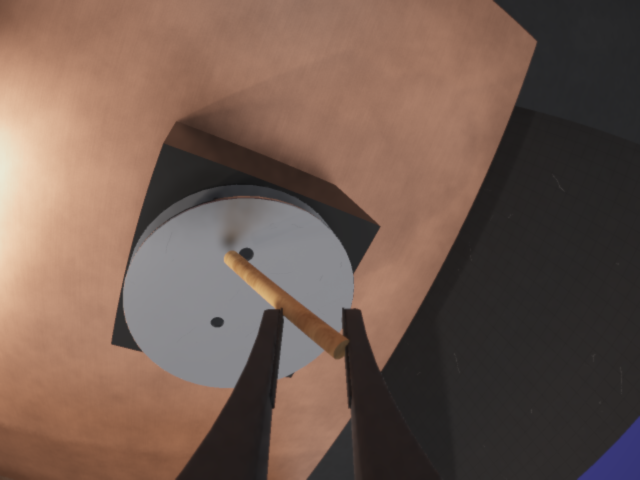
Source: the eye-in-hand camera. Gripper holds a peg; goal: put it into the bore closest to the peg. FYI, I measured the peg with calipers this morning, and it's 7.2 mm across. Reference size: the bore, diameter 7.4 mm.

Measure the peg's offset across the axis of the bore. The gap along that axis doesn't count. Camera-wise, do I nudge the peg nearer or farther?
farther
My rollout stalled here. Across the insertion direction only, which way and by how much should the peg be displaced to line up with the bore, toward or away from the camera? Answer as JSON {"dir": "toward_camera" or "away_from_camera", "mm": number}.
{"dir": "away_from_camera", "mm": 4.3}
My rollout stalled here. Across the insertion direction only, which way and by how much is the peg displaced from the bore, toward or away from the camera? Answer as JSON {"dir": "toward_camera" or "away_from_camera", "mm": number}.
{"dir": "toward_camera", "mm": 4.3}
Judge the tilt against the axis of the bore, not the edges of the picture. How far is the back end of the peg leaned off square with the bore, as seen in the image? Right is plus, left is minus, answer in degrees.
21°
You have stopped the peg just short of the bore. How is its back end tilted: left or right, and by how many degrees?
Right, 21°
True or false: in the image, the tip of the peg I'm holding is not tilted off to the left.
False
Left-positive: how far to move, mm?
-7.2 mm
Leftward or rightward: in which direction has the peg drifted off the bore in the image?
Leftward
